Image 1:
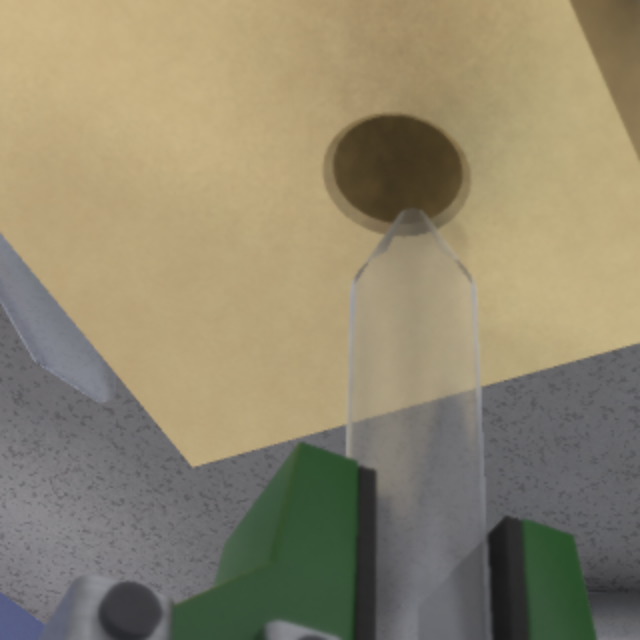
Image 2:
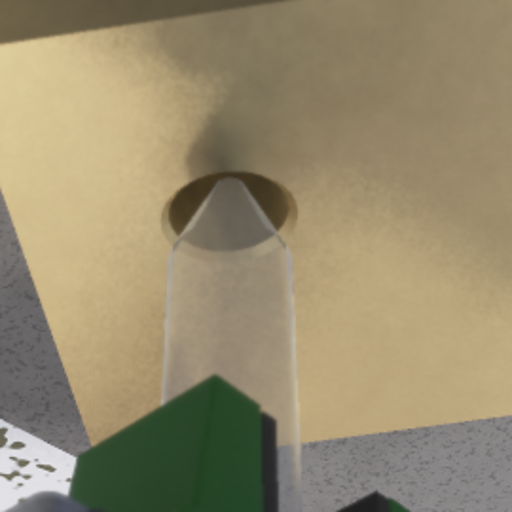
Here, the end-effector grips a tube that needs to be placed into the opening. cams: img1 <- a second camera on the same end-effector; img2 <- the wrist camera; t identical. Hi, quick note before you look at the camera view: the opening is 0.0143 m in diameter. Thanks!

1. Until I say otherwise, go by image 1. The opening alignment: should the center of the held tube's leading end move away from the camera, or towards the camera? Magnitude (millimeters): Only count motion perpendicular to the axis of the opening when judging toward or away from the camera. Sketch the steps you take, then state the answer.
Image 1: tip at [412, 220], opening at [396, 176]
Image 2: tip at [230, 188], opening at [229, 218]
Let g be the gap along the axis, d the offset away from image 1's camera, and s the offset to the right in image 1
s ≈ 2.5 mm
In image 1 it looks 4.3 mm out along the axis: 0.6 g + 0.8 d - 0.01 s = 4.3
In image 2 it looks -3.5 mm out along the axis: 0.75 g - 0.57 d - 0.34 s = -3.5
Solving: g = 0.4 mm, d = 5.1 mm
=> towards, 5.1 mm
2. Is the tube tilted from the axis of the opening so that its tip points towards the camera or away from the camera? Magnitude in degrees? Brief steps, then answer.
If it were straight, the tube would be seen about 38° from end-on
It's seen about 41° from end-on
Its back end leans 41 - 38 = 3° away from the camera, so its tip points towards the camera
=> towards, 3°
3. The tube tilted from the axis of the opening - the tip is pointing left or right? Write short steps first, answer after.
Tip at [412, 220]
50 mm back along its center line: [415, 583]
If it were straight, that would be at [357, 565]
The difference has a component of 60.7 px right
At about 10.99 px/mm, that's 60.7 / 10.99 = 5.5 mm
Its back end leans asin(5.5 / 50) = 6° that way, so its tip points left
=> left
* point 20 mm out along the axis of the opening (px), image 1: [375, 297]
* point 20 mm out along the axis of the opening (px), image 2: [244, 358]
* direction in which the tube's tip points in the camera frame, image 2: [0.03, -0.63, 0.78]
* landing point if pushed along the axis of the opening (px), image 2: [229, 185]
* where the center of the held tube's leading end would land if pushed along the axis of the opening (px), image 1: [412, 218]
